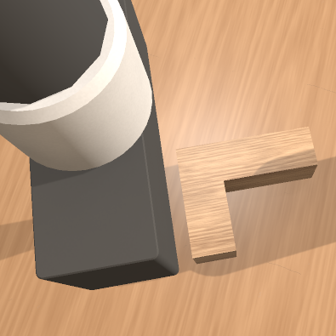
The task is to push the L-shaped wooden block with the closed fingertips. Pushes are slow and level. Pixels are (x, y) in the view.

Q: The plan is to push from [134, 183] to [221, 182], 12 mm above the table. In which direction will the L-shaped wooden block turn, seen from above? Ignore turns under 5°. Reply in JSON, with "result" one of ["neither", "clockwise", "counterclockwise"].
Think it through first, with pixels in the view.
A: In the view, it goes mostly right.
The center of mass is at [234, 183].
The push's line passes through the center of mass.
Pushing right, through the center of mass, slides it with almost no turn.
Answer: {"result": "neither"}
